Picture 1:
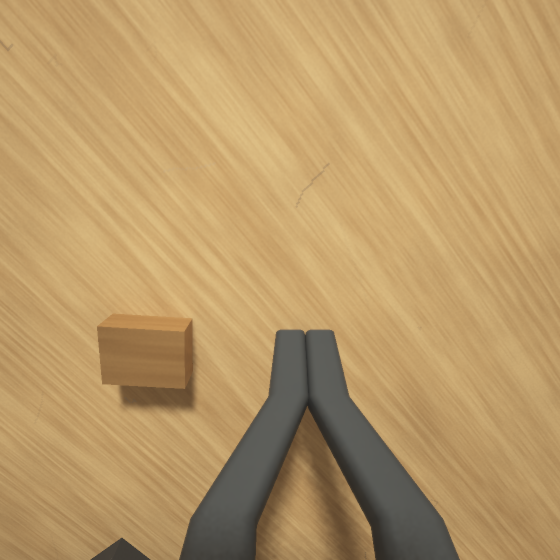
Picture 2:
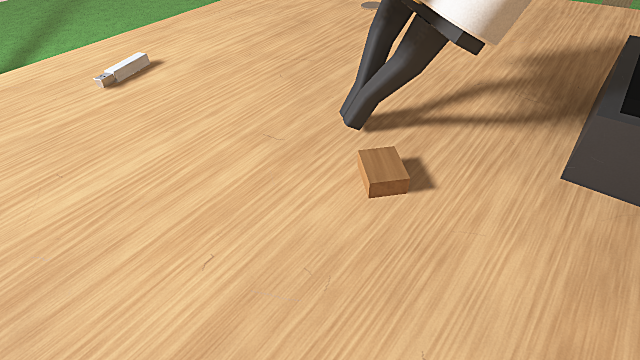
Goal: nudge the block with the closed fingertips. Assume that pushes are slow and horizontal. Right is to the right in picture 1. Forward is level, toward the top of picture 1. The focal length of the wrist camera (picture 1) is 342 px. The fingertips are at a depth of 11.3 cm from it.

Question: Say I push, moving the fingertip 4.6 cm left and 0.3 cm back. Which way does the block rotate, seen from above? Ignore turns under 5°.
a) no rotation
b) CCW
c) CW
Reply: a

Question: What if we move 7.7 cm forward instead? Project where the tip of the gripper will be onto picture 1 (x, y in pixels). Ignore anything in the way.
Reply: [310, 76]
